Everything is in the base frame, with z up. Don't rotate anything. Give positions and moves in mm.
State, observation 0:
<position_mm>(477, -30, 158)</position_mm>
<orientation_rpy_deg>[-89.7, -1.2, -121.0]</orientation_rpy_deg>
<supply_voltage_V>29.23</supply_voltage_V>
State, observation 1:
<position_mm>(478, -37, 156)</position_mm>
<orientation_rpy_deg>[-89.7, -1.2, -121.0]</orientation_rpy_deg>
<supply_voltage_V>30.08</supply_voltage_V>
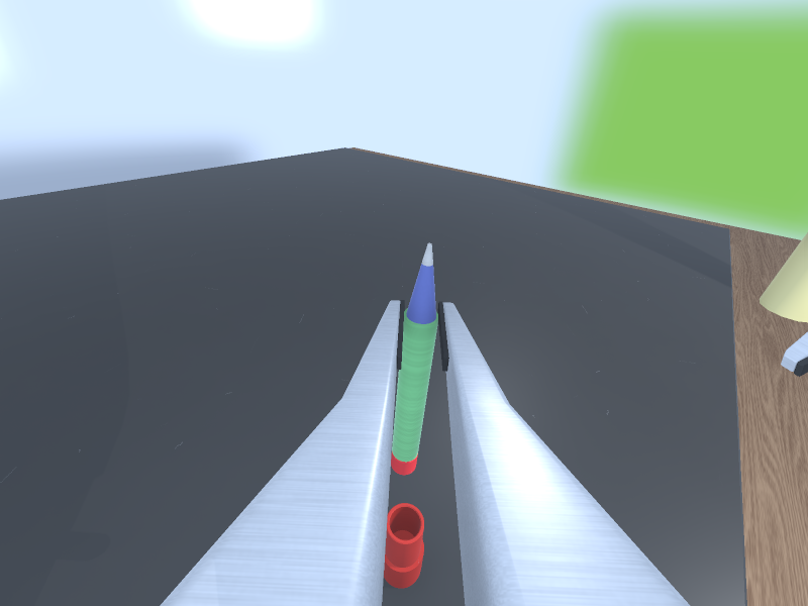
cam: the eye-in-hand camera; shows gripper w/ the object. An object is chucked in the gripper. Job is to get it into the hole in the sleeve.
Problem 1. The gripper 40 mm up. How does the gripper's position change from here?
(0, 0, 40)
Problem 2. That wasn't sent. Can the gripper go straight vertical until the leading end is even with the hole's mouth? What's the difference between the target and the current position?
(0, 0, -52)
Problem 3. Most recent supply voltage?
30.08 V
